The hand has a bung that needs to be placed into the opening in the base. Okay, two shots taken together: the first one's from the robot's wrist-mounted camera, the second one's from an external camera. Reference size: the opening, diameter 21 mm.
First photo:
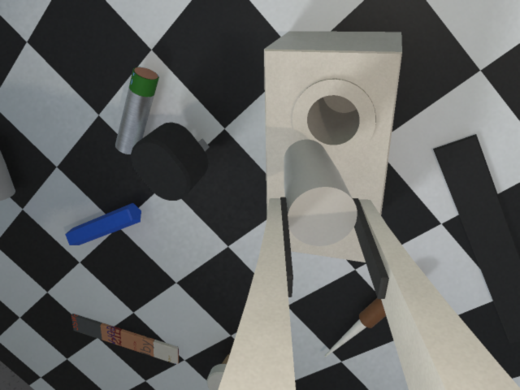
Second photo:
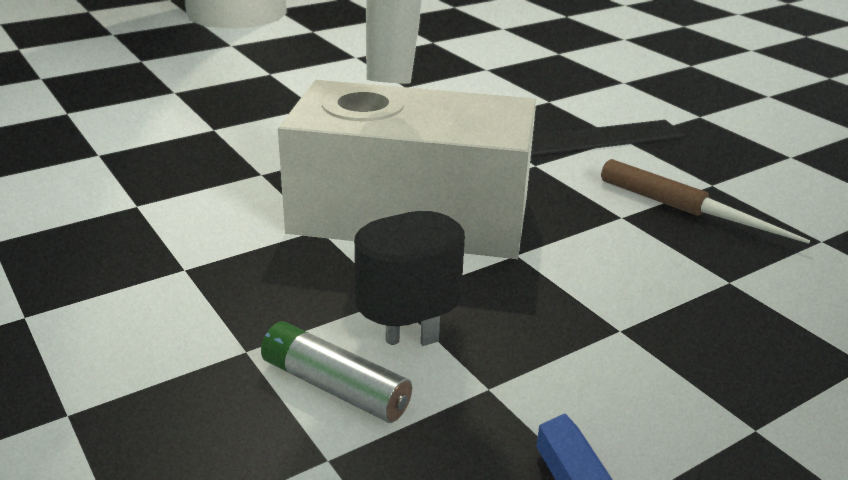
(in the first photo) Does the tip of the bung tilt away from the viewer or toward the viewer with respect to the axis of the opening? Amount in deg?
away, 5 degrees

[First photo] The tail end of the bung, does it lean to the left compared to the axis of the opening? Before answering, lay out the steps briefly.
Tip at [305, 159]
30 mm back along its center line: [316, 196]
If it were straight, that would be at [289, 195]
The difference has a component of 25.4 px to the right
At about 3.0 px/mm, that's 25.4 / 3.0 = 8.5 mm
Its tail end leans asin(8.5 / 30) = 16° that way, so its tip points to the left
=> no

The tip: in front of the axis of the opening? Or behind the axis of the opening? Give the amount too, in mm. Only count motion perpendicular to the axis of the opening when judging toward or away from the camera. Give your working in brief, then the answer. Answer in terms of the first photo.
The first photo: tip at [305, 159], opening at [332, 120]
The second photo: tip at [388, 81], opening at [363, 101]
Let g be the gap along the axis, d the offset away from the first photo's camera, and s the offset to the right in the first photo
s ≈ -4.1 mm
In the first photo it looks 17.7 mm out along the axis: 0.34 g + 0.94 d + 0.03 s = 17.7
In the second photo it looks 7.9 mm out along the axis: 0.92 g - 0.2 d + 0.32 s = 7.9
Solving: g = 13.1 mm, d = 14.2 mm
=> behind, 14.2 mm
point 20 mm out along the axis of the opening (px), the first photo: [325, 138]
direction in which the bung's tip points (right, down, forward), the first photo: [-0.01, -0.48, 0.88]
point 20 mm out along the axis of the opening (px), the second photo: [362, 54]
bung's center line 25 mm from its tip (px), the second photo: [393, 14]
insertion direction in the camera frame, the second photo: [-0.02, 0.85, 0.53]
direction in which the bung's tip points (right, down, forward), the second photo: [-0.08, 0.96, 0.26]
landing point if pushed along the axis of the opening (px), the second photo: [388, 112]
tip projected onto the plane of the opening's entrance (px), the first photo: [310, 147]

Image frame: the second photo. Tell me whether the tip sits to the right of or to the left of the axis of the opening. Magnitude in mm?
right, 10.0 mm

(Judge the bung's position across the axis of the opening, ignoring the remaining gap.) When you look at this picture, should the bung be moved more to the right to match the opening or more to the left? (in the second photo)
left

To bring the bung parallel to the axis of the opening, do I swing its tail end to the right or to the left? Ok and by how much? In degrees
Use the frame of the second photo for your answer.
left, 4 degrees

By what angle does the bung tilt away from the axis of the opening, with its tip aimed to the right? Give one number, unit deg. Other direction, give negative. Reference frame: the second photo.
-4
